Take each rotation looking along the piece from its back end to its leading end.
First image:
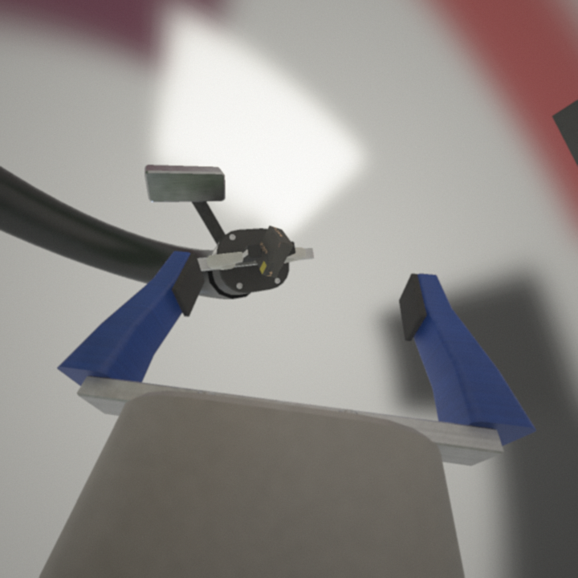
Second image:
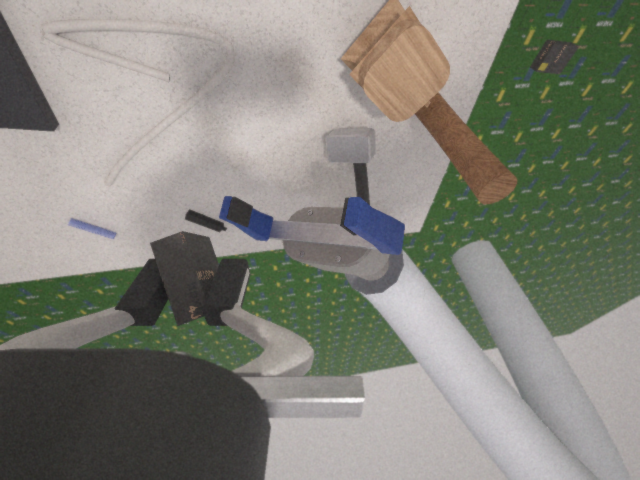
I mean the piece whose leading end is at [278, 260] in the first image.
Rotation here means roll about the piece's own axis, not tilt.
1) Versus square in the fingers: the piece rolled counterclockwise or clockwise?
Counterclockwise
